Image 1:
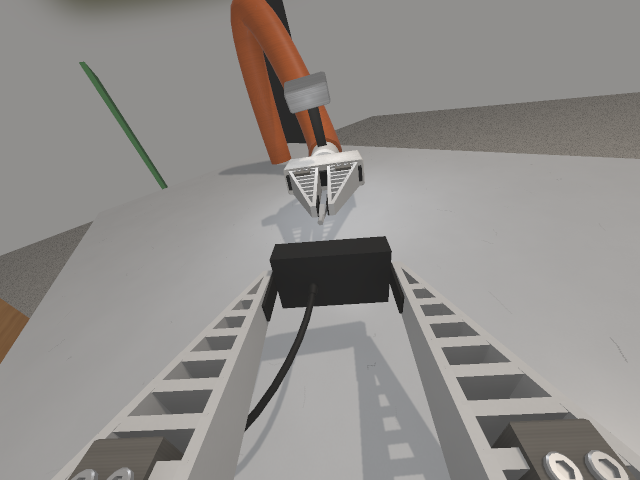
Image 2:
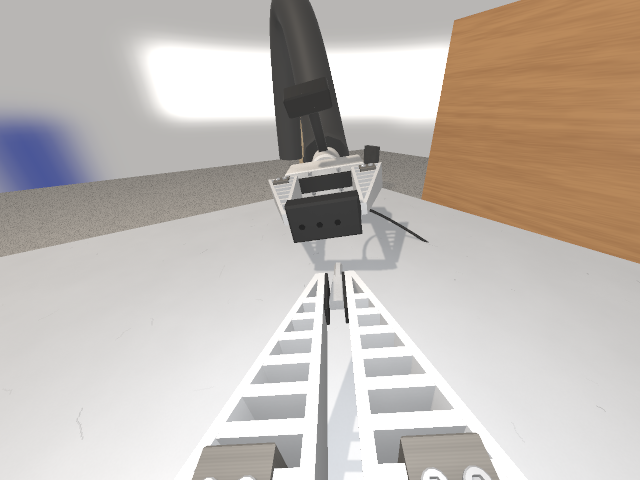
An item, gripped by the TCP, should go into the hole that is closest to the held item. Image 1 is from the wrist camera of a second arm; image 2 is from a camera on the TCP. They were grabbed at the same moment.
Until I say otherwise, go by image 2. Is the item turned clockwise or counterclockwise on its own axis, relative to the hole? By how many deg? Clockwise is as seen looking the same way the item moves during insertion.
Can't tell exactly from this view: somewhere between 27° clockwise and 8° counterclockwise. A closer look or another angle would help.

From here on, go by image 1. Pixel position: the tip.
[320, 222]

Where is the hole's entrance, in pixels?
[314, 267]

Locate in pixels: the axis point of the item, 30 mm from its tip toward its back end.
[323, 207]

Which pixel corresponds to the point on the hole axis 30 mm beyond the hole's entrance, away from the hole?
[317, 240]

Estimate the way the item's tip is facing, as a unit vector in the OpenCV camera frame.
[-0.06, 0.52, -0.85]

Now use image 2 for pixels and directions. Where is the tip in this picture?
[338, 265]

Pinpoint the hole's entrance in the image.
[337, 222]

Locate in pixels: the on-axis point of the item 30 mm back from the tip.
[336, 303]

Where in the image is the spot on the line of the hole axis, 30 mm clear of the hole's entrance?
[339, 241]

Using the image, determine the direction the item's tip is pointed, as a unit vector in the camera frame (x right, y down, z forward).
[0.06, -0.51, 0.86]

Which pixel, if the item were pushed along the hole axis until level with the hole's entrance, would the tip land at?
[336, 223]

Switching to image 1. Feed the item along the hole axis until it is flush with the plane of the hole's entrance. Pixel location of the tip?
[317, 267]

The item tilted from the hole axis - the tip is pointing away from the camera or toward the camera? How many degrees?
0°

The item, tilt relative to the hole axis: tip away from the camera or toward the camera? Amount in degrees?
0°
